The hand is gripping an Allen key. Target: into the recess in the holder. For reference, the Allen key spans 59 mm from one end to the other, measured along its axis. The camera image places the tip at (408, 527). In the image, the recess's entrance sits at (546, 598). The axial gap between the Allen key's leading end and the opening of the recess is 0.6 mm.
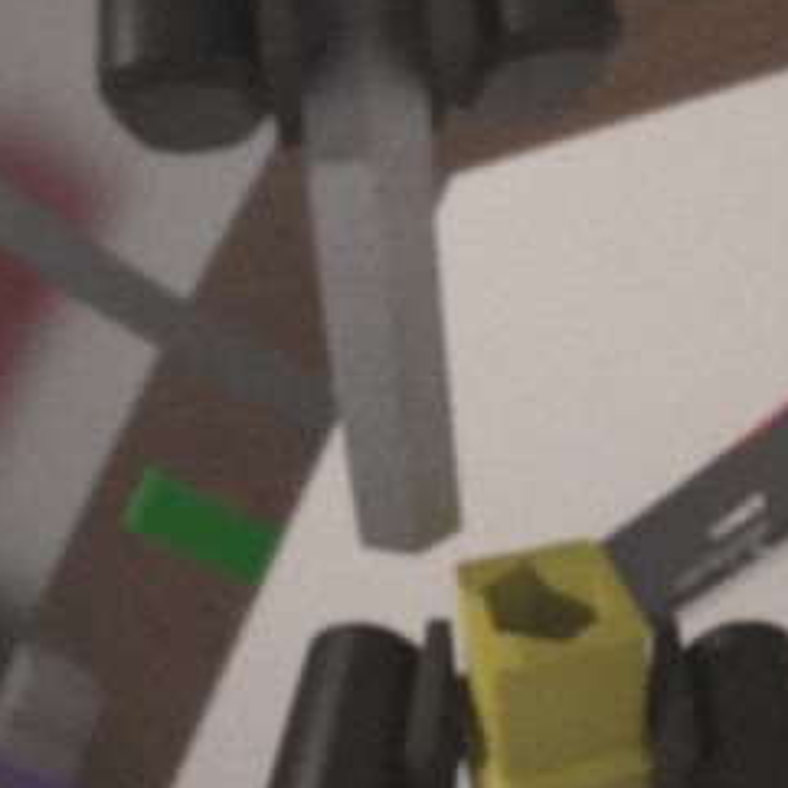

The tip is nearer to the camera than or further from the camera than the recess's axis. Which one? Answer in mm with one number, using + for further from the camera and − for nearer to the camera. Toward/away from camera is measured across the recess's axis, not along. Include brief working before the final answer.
Tip at (408, 527), recess at (546, 598)
Gap along the axis ≈ 0.6 mm
Pushed straight in, it lands at (409, 533)
Its miss has a component of 76.2 px further from the camera
Scale that way ≈ 7.9 px/mm
Offset = 76.2 / 7.9 = 9.6 mm
So: 9.6
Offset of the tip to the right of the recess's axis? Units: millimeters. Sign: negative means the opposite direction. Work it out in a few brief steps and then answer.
Tip at (408, 527), recess at (546, 598)
Gap along the axis ≈ 0.6 mm
Pushed straight in, it lands at (409, 533)
Its miss has a component of 129.7 px to the left
Scale that way ≈ 13.2 px/mm
Offset = 129.7 / 13.2 = 9.8 mm
So: -9.8
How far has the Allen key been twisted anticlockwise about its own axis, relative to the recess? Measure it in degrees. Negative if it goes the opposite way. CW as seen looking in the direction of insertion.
1
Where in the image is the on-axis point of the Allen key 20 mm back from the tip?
(380, 298)
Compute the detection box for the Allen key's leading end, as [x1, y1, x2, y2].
[363, 502, 455, 555]
